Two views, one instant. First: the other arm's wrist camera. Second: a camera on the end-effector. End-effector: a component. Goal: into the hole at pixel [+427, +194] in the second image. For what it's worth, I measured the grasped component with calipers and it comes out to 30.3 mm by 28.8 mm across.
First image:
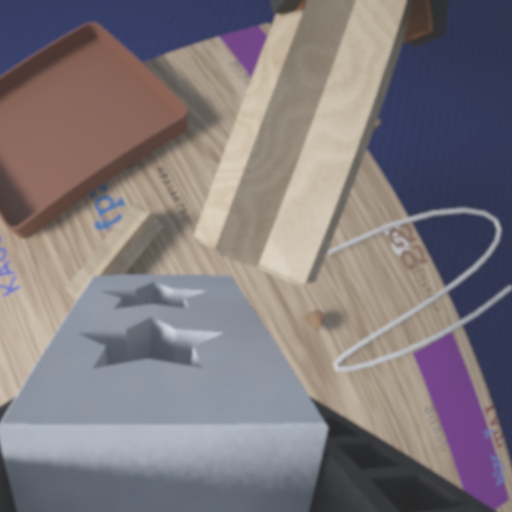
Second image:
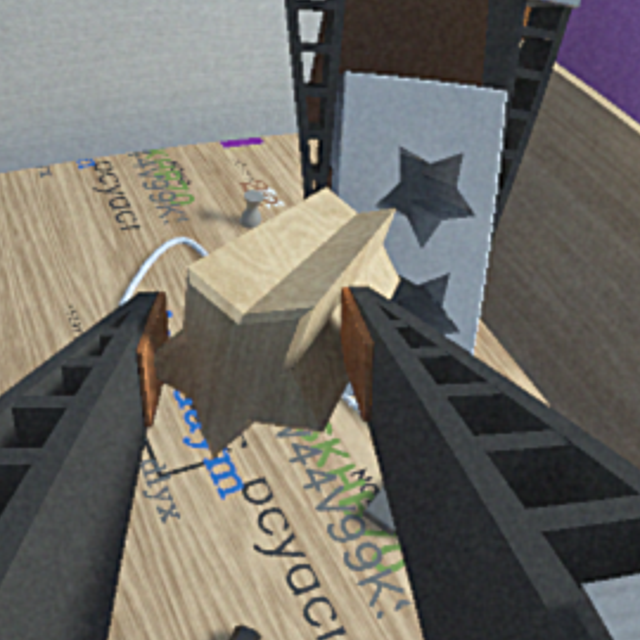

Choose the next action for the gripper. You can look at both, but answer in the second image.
Swing the component's rear end 18 degrees right, pivoting on its leading end. Turn it 10 degrees counterclockwise, as seen from its rear end. Shift the component 23.7 mm right and 12.0 mm up in the image. Then push it straight in.
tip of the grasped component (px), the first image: [254, 264]
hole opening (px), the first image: [149, 341]
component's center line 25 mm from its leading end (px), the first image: [294, 160]
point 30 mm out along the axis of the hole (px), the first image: [148, 186]
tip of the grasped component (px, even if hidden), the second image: [349, 244]
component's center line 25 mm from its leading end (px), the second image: [328, 266]
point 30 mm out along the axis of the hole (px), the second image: [457, 209]
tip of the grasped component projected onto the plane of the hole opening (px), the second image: [343, 234]
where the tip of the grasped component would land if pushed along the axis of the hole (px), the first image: [251, 320]

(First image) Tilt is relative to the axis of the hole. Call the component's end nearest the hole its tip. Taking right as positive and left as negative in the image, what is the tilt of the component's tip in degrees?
-18°

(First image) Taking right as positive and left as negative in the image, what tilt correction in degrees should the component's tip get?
18°

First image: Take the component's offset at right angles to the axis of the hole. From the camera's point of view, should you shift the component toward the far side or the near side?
The near side

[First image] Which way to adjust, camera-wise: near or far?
Near.
